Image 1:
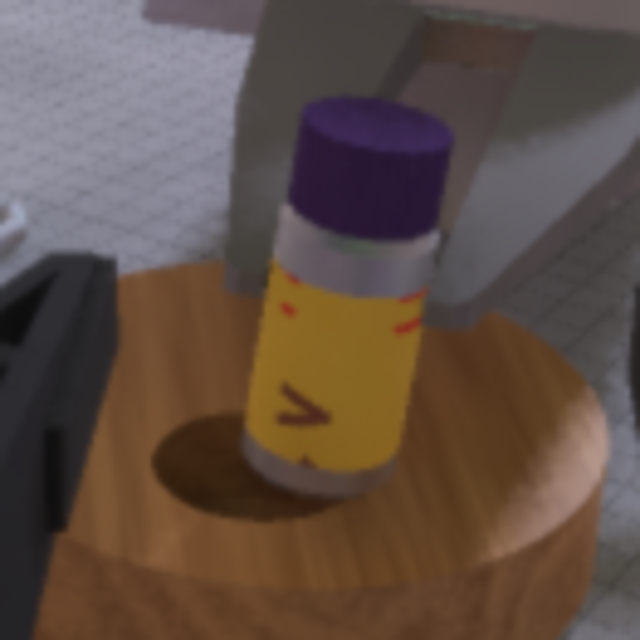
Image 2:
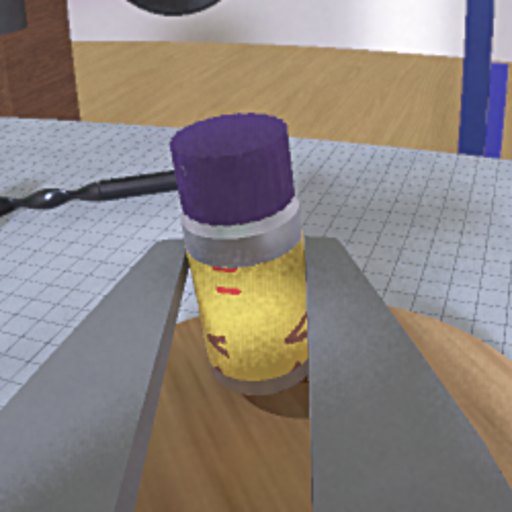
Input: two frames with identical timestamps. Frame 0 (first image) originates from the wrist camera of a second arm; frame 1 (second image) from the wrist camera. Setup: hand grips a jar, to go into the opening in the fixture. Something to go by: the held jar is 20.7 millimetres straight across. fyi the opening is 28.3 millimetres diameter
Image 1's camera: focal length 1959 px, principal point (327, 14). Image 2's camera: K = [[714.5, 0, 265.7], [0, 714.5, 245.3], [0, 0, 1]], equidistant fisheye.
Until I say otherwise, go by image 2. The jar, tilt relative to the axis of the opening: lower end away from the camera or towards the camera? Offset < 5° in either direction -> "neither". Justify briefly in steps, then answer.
Lower end at (264, 367)
30 mm back along its center line: (243, 236)
If it were straight, that would be at (258, 232)
The difference has a component of 3.0 px towards the camera
At about 2.55 px/mm, that's 3.0 / 2.55 = 1.2 mm
Its rear end leans asin(1.2 / 30) = 2° that way, so its lower end points away from the camera
So: neither
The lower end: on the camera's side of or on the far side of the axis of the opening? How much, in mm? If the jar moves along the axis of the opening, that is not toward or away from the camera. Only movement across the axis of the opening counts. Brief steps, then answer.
Image 2: lower end at (264, 367), opening at (305, 372)
Image 1: lower end at (315, 467), opening at (256, 463)
Let g be the gap along the axis, d the offset away from image 2's camera, and s the offset to the right in image 2
s ≈ -8.2 mm
In image 2 it looks 0.9 mm out along the axis: 0.79 g + 0.61 d + 0.02 s = 0.9
In image 1 it looks 0.1 mm out along the axis: 0.86 g - 0.5 d + 0.11 s = 0.1
Solving: g = 1.2 mm, d = 0.1 mm
So: 0.1 mm to the far side
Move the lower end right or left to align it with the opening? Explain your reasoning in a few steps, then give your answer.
Lower end at (264, 367), opening at (305, 372)
Gap along the axis ≈ 1.2 mm
Pushed straight in, it lands at (264, 372)
Its miss has a component of 41.1 px left
Scale that way ≈ 5.01 px/mm
Offset = 41.1 / 5.01 = 8.2 mm
So: Right
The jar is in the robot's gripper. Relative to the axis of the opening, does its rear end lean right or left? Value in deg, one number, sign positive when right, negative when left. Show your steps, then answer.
Lower end at (264, 367)
30 mm back along its center line: (243, 236)
If it were straight, that would be at (258, 232)
The difference has a component of 14.8 px left
At about 5.65 px/mm, that's 14.8 / 5.65 = 2.6 mm
Its rear end leans asin(2.6 / 30) = 5° that way, so its lower end points right
So: -5
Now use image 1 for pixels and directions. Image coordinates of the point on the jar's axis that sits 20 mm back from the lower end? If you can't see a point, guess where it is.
(340, 332)
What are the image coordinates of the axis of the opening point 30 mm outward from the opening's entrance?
(269, 261)
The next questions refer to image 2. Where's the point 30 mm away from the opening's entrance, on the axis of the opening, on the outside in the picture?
(305, 238)
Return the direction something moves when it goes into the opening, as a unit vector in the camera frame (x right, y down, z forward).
[0.03, 0.89, 0.46]
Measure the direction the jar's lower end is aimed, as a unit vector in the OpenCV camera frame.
[0.12, 0.86, 0.49]
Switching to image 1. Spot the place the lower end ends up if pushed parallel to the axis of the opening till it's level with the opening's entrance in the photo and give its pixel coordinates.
(315, 475)
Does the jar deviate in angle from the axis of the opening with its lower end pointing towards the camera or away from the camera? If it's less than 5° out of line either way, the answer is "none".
none
